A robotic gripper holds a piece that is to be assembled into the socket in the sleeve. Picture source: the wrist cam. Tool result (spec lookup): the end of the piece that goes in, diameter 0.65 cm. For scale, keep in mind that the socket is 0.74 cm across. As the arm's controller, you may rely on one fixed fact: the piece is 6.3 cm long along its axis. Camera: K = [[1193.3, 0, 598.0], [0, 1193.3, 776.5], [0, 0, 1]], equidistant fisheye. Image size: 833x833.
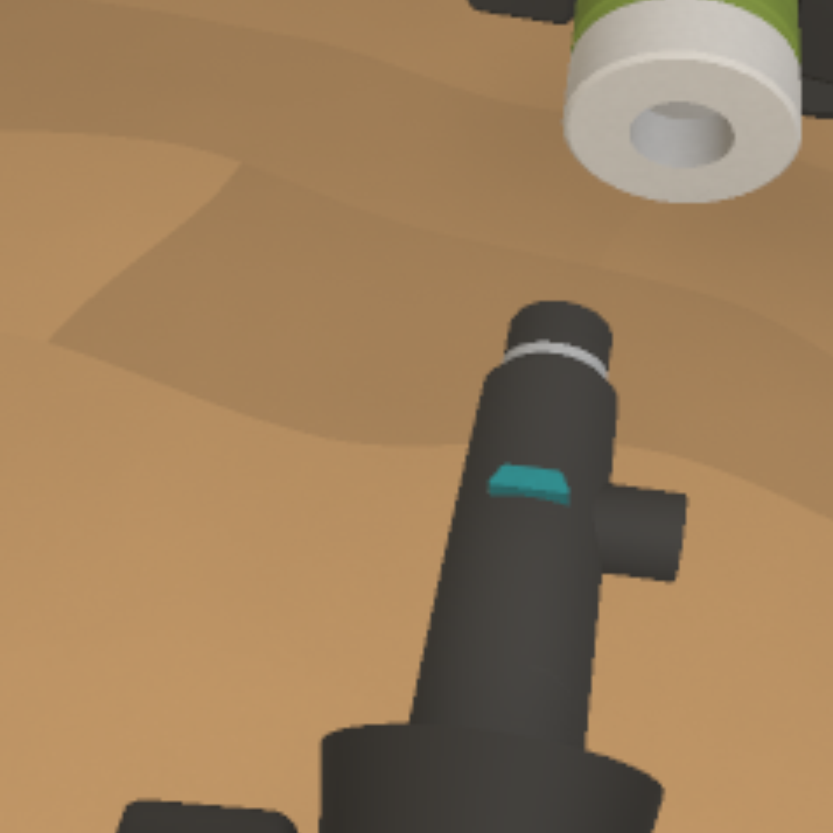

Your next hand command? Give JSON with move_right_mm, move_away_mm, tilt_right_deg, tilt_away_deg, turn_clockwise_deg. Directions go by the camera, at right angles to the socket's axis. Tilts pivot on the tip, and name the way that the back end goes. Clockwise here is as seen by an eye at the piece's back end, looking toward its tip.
{"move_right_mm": 6.9, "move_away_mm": 1.3, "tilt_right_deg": 3, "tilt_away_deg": 3, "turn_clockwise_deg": 0}
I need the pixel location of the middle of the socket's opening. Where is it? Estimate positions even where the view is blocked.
[681, 135]
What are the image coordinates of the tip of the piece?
[561, 329]
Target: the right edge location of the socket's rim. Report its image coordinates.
[734, 140]
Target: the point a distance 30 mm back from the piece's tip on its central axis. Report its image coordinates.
[487, 799]
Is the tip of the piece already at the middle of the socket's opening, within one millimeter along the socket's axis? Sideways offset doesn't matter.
No
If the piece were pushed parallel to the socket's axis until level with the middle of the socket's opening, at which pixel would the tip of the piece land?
[582, 117]
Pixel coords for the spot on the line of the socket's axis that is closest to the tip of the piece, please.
[671, 347]
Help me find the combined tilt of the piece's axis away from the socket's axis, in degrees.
4°
